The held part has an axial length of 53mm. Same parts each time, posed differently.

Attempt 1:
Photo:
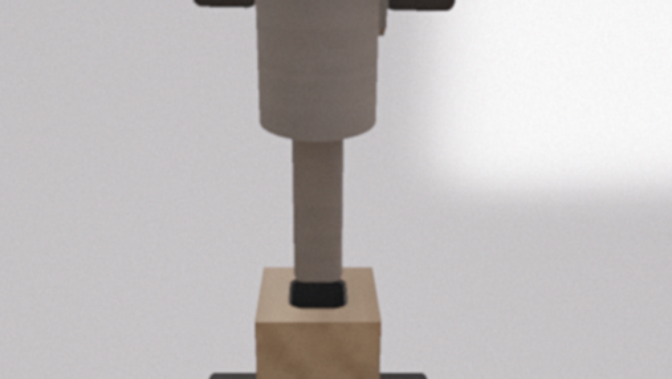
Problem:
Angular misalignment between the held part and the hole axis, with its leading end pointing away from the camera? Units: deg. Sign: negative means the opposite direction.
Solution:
0
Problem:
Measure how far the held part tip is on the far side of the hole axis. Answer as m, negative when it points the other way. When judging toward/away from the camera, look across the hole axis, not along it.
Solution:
0.0000
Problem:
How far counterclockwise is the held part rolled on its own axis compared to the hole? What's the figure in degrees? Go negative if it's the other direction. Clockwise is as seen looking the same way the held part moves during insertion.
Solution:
0
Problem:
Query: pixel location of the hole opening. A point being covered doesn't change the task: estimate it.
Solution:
(318, 292)
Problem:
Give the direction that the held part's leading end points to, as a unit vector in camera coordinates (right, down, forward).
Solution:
[0.00, 0.90, 0.45]

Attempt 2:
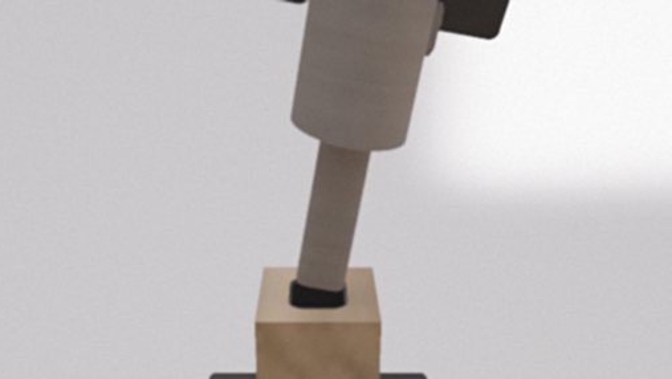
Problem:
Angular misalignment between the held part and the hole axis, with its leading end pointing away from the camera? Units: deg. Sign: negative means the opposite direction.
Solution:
0
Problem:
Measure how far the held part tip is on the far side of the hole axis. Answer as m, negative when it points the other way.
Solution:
-0.0017
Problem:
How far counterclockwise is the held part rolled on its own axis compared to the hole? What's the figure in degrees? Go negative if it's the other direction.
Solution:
-2
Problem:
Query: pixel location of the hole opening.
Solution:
(318, 292)
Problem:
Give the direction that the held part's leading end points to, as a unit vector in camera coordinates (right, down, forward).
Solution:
[-0.17, 0.88, 0.43]

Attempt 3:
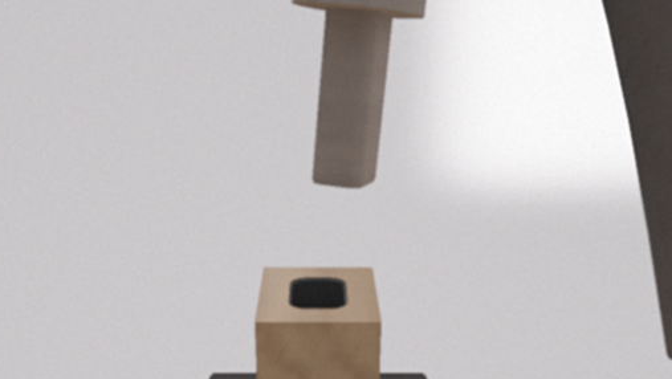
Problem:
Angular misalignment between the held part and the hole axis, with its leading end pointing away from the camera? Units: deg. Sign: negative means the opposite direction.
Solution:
-6
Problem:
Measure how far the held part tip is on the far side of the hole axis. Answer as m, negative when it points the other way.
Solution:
-0.0031
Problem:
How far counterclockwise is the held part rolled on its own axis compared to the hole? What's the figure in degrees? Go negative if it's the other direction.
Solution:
-17
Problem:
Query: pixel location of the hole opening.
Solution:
(318, 292)
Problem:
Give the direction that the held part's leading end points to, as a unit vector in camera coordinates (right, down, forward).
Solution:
[-0.08, 0.93, 0.35]

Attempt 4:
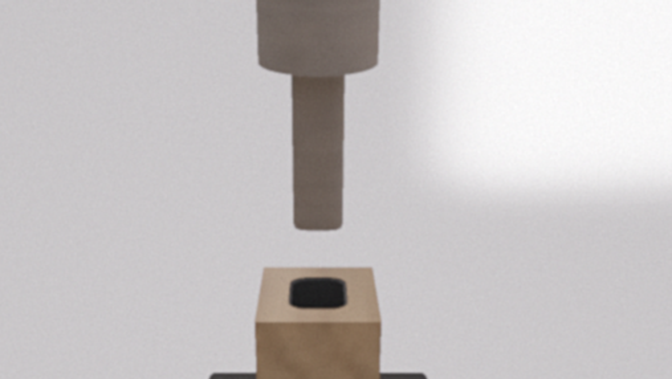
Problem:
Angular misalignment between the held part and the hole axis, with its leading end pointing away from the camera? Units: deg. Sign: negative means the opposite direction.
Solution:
0
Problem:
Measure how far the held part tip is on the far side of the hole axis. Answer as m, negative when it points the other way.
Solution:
0.0000
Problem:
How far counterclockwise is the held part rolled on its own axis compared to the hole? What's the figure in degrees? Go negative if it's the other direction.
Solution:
0
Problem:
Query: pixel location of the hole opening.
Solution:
(318, 292)
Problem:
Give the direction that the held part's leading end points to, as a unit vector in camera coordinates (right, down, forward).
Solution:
[0.00, 0.90, 0.45]

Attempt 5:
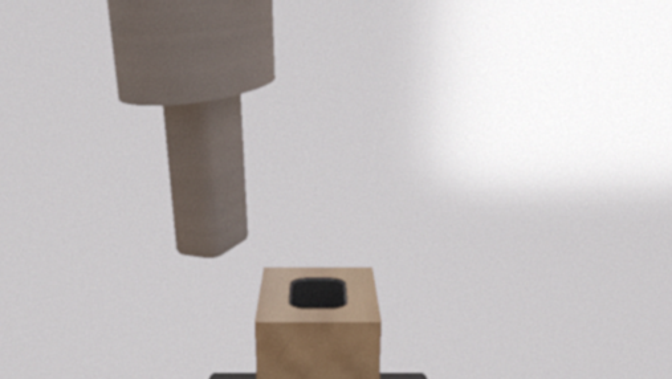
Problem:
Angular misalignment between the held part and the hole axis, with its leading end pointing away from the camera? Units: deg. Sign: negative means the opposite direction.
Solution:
0
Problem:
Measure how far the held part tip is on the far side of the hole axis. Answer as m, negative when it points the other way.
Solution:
-0.0020
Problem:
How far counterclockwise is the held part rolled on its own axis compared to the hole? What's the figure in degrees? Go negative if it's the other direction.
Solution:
-23
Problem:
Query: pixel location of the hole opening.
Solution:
(318, 292)
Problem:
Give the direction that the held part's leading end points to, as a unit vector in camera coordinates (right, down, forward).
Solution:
[0.01, 0.89, 0.45]

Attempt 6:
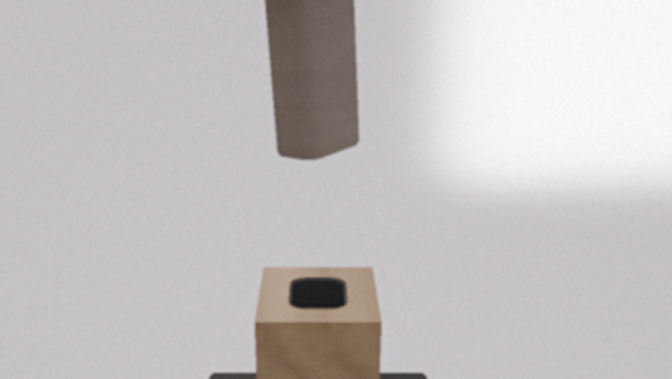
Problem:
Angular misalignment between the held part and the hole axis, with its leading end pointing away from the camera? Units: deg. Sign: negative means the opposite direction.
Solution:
+1
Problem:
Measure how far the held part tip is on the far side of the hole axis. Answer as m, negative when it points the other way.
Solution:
-0.0049
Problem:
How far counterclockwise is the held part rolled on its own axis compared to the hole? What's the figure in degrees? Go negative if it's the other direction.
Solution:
-40
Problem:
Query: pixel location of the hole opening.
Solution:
(318, 292)
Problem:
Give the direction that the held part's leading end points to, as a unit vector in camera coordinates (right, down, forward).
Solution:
[0.06, 0.88, 0.46]

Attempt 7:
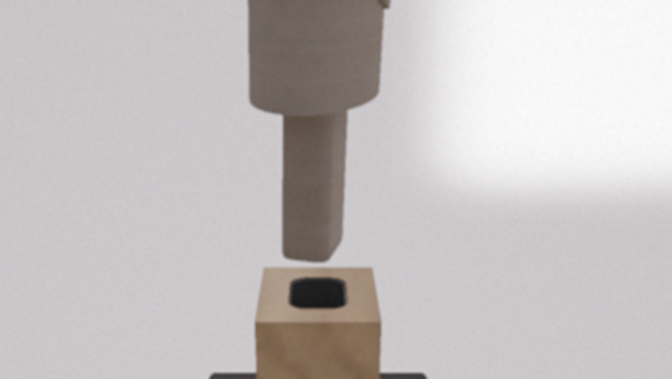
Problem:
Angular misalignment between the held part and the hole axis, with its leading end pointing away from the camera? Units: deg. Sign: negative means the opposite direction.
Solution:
+2
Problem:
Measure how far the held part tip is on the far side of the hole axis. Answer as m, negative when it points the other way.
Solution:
-0.0022
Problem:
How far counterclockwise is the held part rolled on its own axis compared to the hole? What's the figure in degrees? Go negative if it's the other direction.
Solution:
-14
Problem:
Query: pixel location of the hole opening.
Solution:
(318, 292)
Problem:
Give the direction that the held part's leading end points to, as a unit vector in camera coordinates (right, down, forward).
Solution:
[-0.03, 0.88, 0.47]

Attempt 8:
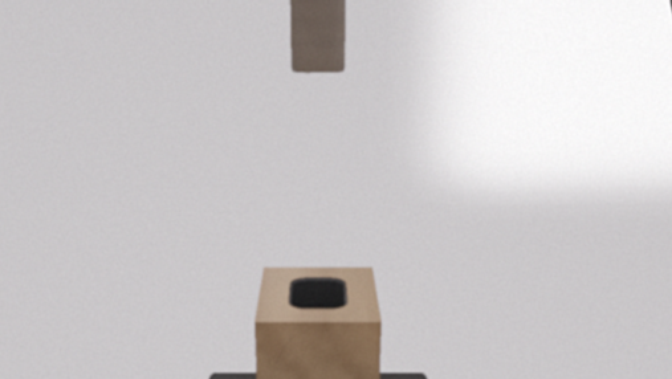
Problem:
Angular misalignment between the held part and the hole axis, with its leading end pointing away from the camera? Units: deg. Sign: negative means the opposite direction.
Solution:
0
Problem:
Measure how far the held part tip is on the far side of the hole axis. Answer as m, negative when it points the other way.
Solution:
+0.0002
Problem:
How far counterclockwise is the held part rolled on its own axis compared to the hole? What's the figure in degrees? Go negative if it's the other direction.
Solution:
0
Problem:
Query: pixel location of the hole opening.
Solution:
(318, 292)
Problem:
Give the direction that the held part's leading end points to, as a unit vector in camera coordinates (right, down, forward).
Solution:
[0.00, 0.90, 0.44]
